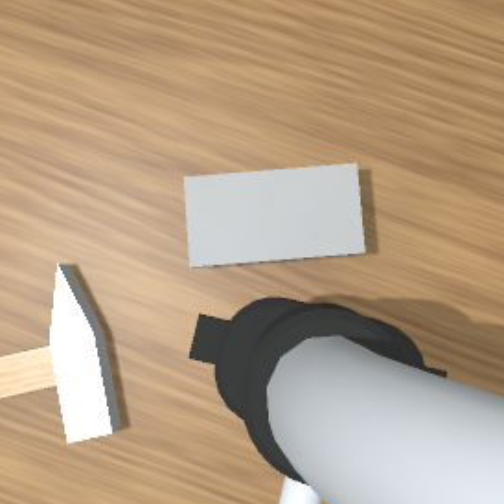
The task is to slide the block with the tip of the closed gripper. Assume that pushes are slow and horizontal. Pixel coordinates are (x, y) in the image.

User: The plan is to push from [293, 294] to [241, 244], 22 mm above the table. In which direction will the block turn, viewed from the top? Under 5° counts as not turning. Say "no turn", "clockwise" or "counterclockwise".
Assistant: clockwise
